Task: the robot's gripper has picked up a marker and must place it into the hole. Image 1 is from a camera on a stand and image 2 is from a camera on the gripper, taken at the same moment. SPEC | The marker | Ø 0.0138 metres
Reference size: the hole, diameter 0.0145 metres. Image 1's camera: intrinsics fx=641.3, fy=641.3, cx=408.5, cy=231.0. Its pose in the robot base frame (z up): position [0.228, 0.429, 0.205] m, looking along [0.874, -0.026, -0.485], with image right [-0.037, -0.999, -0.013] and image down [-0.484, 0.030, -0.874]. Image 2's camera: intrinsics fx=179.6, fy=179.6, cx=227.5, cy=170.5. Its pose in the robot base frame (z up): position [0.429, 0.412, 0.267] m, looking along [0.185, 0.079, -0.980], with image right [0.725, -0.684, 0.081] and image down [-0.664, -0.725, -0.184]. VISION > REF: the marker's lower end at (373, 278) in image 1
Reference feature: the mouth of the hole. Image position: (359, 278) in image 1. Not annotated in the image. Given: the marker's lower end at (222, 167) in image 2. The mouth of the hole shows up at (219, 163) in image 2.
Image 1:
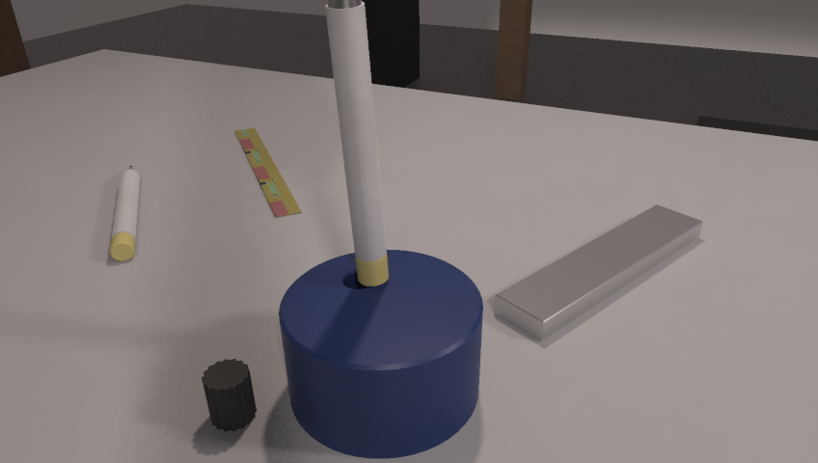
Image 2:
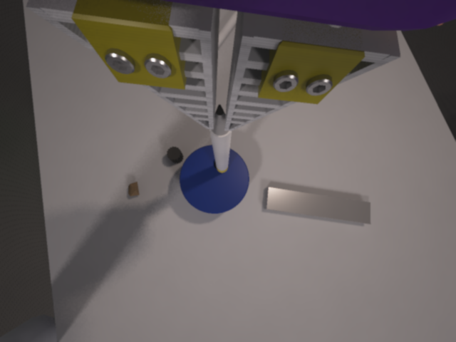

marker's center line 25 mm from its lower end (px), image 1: (368, 230)
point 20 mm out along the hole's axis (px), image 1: (357, 240)
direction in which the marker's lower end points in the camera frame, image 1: [0.06, 0.85, 0.52]
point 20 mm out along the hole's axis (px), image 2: (220, 159)
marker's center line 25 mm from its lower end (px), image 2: (222, 162)
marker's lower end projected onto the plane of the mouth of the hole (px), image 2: (222, 167)
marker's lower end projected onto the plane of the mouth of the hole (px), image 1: (373, 279)
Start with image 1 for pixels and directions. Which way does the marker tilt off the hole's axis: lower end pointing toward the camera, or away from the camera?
away
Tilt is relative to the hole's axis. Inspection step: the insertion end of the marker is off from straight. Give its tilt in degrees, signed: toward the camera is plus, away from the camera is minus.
-2°
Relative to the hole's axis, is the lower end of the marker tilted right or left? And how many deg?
right, 3°
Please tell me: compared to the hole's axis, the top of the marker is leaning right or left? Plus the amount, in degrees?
left, 3°
